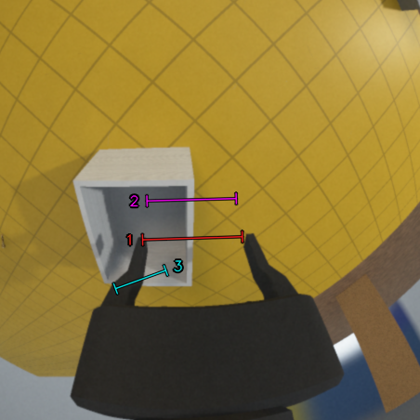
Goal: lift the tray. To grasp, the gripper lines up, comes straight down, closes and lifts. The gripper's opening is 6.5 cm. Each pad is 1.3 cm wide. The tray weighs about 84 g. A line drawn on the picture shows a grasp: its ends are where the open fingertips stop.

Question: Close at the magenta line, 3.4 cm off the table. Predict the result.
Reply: It's held firmly, and lifts cleanly.
